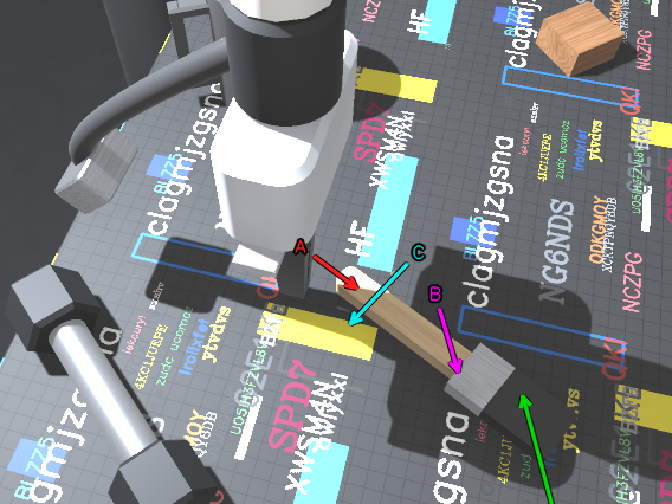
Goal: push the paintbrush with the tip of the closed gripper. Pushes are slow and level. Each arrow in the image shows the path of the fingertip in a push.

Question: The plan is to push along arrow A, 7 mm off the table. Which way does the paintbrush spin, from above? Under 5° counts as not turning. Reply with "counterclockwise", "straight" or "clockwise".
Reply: straight
